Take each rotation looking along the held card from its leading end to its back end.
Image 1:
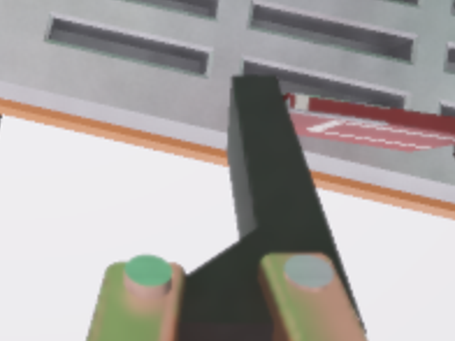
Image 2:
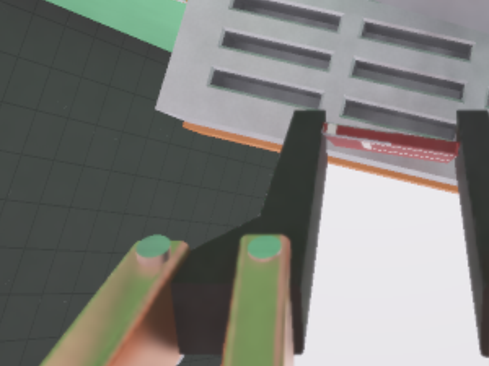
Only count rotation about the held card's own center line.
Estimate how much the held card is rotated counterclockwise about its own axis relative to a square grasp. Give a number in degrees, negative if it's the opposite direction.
9
